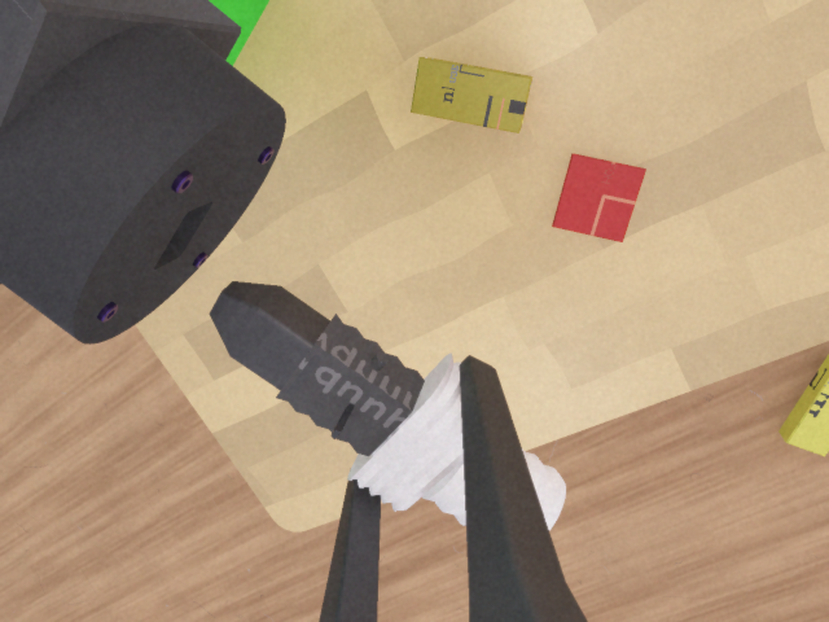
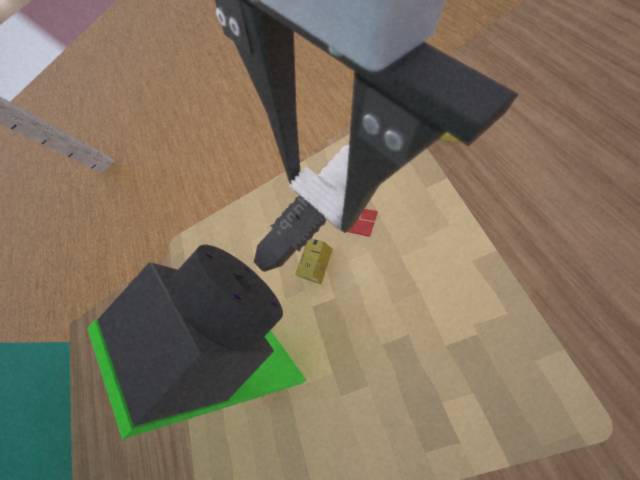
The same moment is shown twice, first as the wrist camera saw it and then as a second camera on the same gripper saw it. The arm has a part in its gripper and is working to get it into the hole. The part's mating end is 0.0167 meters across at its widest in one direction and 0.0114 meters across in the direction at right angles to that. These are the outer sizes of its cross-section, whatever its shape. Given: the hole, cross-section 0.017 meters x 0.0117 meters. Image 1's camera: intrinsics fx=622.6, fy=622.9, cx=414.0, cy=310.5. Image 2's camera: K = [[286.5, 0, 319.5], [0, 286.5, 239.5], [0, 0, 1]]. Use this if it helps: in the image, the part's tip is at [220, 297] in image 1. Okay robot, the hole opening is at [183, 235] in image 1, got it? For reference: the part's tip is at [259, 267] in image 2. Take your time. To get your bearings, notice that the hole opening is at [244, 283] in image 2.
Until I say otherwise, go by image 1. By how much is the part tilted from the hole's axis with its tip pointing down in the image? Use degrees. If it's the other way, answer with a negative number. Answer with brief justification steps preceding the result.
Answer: Tip at [220, 297]
50 mm back along its center line: [406, 425]
If it were straight, that would be at [400, 436]
The difference has a component of 11.8 px up in the image
At about 4.5 px/mm, that's 11.8 / 4.5 = 2.6 mm
Its tail end leans asin(2.6 / 50) = 3° that way, so its tip points down in the image
Answer: 3
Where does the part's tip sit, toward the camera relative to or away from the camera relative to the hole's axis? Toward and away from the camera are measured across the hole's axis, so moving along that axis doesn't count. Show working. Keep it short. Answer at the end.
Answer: Image 1: tip at [220, 297], hole at [183, 235]
Image 2: tip at [259, 267], hole at [244, 283]
Let g be the gap along the axis, d the offset away from image 1's camera, and s the offset downward in image 1
s ≈ 5.7 mm
In image 1 it looks 14.0 mm out along the axis: 0.96 g + 0.26 d - 0.01 s = 14.0
In image 2 it looks -0.1 mm across the axis (right is positive): 0.92 d + 0.4 s = -0.1
Solving: g = 15.3 mm, d = -2.6 mm
Answer: Toward
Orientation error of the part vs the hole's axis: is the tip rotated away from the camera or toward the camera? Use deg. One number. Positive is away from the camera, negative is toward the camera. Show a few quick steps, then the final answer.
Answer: If it were straight, the part would be seen about 80° from end-on
It's seen about 81° from end-on
Its tail end leans 81 - 80 = 1° away from the camera, so its tip points toward the camera
Answer: -1
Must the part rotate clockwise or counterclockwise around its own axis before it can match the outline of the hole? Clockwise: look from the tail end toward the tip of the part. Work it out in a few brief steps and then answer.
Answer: Across its tip, its midline runs from [214, 308] to [227, 285]
Matched to the hole, that would run from [213, 310] to [228, 284]
So it's rolled about 11° counterclockwise
Answer: Clockwise
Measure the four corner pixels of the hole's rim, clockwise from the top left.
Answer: [187, 211], [214, 200], [180, 256], [152, 271]
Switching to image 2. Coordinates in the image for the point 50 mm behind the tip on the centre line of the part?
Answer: [316, 204]
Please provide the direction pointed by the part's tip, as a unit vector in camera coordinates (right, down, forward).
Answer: [-0.67, 0.74, -0.02]
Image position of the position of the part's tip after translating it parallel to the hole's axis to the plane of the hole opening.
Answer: [241, 286]
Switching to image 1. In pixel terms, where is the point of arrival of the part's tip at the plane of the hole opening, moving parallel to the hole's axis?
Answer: [163, 253]
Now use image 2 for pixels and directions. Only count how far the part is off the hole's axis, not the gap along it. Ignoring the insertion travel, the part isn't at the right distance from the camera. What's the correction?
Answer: Move it farther from the camera.
